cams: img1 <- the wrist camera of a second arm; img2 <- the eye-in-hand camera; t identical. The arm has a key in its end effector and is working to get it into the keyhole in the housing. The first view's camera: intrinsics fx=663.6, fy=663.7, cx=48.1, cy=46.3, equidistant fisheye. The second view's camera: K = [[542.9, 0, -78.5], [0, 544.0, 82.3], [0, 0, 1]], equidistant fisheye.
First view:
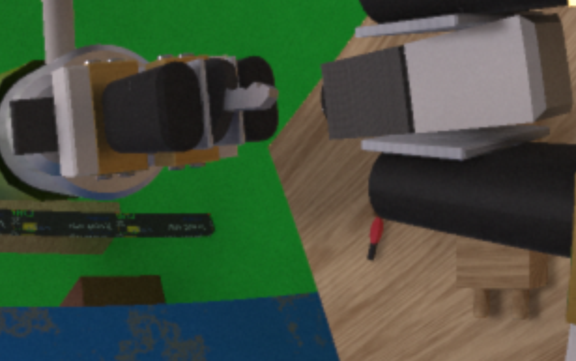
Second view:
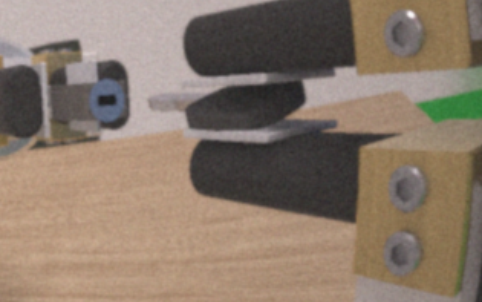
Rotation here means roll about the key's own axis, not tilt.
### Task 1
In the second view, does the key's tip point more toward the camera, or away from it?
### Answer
Away
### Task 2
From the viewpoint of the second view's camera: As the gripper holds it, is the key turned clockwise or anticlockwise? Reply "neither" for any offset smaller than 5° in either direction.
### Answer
Anticlockwise
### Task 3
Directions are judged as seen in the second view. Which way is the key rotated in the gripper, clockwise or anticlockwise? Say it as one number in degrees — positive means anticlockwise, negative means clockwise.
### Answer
+16
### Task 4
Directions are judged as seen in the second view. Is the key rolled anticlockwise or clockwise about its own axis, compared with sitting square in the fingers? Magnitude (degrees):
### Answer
16° anticlockwise
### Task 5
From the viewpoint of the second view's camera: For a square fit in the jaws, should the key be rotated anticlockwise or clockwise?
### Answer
Clockwise
